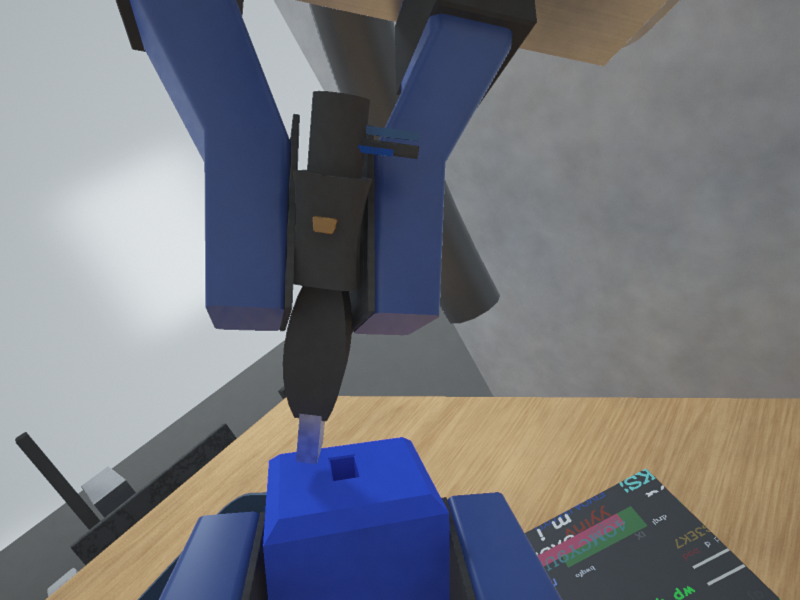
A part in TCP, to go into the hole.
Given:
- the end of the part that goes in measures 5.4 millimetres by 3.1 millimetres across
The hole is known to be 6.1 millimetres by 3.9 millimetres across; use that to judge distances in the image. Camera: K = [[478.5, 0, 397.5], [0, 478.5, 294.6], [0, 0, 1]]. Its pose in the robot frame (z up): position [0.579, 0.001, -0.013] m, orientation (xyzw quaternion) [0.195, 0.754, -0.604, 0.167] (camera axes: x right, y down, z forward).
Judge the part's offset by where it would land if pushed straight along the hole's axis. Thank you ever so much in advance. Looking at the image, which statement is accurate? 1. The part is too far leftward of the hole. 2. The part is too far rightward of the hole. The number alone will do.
1
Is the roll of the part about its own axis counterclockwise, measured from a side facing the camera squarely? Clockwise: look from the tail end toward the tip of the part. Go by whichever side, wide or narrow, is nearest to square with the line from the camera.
no
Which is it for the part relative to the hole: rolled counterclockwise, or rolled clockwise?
clockwise
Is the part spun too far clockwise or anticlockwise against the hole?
clockwise
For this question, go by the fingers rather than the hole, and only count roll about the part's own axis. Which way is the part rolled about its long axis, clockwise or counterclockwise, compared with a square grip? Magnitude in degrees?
clockwise, 15°
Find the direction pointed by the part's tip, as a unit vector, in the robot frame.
[0.59, -0.09, -0.80]
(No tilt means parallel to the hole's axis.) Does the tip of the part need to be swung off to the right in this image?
Yes.
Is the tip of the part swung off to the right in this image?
No.
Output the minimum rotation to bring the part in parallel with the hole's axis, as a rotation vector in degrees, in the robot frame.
[5, 9, 2]
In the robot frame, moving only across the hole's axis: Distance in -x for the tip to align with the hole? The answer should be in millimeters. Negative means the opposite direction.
4.5
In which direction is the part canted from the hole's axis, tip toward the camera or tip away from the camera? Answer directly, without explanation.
away
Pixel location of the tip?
(309, 452)
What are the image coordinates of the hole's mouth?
(344, 467)
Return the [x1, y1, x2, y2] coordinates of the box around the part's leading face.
[295, 441, 322, 465]
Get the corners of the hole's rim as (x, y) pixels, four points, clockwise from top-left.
(329, 458), (354, 455), (359, 476), (333, 480)
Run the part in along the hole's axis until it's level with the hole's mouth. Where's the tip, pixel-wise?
(310, 468)
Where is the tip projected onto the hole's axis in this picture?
(343, 451)
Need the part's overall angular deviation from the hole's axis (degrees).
10°
